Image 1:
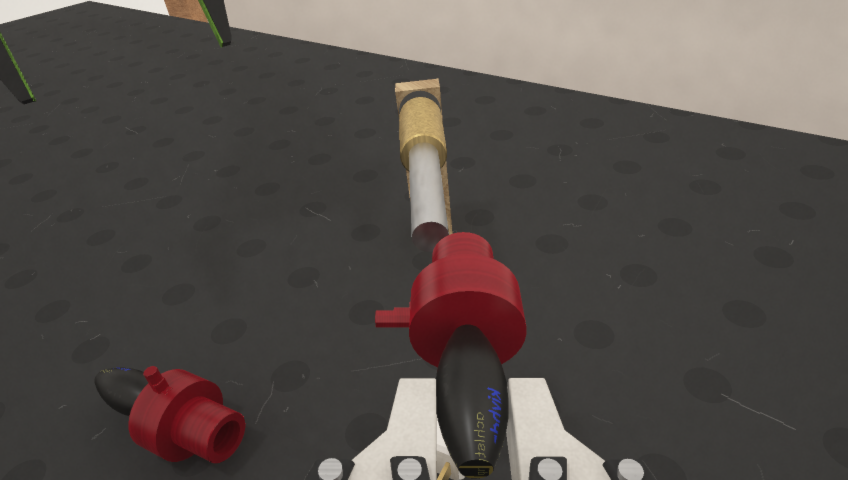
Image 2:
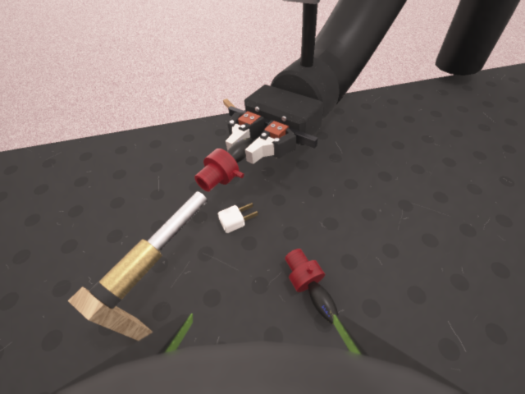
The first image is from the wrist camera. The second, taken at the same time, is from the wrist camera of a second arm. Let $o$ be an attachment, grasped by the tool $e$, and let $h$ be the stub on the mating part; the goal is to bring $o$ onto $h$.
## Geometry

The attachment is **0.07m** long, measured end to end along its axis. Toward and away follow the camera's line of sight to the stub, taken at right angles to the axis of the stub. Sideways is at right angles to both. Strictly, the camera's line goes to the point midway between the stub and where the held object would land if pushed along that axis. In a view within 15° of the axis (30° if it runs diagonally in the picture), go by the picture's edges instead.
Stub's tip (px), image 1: (430, 237)
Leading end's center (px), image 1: (462, 255)
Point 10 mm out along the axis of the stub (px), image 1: (432, 256)
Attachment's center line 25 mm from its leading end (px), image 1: (466, 314)
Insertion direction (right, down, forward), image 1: [-0.04, -0.59, 0.80]
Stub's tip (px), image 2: (201, 197)
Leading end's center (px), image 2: (202, 183)
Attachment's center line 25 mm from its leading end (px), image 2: (221, 166)
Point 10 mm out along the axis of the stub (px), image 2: (209, 189)
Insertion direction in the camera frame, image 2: [-0.55, 0.68, -0.48]
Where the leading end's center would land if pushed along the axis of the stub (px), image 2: (193, 192)
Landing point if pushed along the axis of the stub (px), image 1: (459, 234)
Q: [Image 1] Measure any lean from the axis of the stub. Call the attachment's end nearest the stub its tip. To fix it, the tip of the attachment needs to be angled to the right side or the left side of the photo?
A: It needs to be angled to the left side.
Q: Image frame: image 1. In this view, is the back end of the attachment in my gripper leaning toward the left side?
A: Yes
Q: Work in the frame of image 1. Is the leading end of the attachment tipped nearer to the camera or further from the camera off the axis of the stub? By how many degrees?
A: 0.5 degrees nearer
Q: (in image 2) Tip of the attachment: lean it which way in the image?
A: Right
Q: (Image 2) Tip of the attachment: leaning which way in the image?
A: Left
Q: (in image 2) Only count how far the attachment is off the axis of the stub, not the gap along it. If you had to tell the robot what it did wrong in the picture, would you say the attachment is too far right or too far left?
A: I'd say it's too far left.
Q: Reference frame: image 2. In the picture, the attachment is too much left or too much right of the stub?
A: Too much left
